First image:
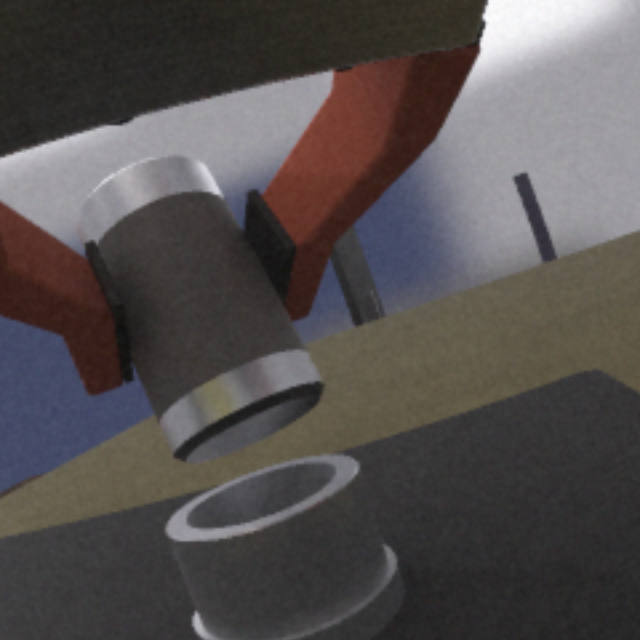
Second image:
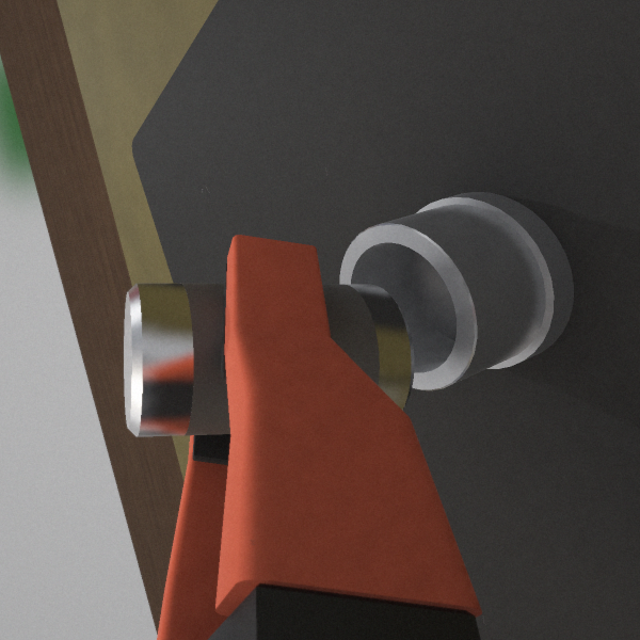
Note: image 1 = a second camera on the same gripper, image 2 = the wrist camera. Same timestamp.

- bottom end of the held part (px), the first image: [254, 431]
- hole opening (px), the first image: [260, 493]
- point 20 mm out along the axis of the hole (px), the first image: [232, 413]
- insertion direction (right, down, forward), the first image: [0.34, 0.94, 0.01]
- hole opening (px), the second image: [398, 308]
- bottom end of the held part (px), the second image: [378, 355]
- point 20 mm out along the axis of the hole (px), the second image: [340, 328]
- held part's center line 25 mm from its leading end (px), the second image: [282, 356]
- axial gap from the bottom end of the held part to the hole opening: 16 mm
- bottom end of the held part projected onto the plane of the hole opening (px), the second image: [425, 336]
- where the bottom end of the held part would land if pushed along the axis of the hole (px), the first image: [278, 500]

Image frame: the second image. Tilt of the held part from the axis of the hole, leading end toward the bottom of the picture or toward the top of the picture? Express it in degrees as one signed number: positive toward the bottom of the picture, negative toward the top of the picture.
19

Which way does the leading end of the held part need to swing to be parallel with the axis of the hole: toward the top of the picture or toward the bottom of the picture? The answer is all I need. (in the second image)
up

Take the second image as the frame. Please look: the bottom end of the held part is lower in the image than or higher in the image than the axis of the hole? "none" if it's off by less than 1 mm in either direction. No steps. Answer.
lower

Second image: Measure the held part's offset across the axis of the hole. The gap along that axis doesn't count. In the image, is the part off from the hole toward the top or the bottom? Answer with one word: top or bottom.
bottom

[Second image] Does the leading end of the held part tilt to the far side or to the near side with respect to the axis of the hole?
near side

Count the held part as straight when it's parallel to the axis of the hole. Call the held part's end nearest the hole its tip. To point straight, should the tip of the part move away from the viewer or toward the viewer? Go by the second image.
away

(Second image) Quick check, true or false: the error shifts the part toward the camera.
True

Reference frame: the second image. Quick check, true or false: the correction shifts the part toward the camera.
False

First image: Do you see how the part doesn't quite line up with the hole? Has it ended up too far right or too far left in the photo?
It's ended up too far right.

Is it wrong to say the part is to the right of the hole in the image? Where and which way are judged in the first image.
No
